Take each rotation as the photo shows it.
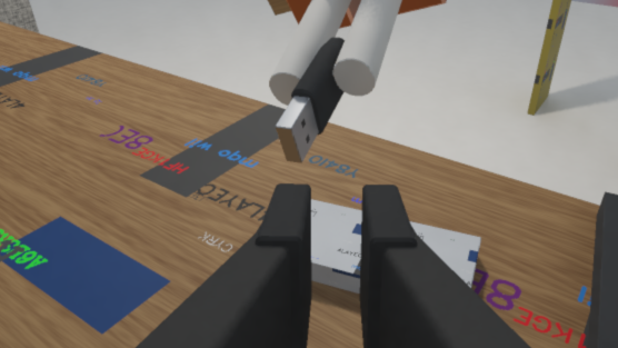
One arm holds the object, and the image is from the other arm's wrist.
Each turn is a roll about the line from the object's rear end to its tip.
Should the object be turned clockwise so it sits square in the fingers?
no
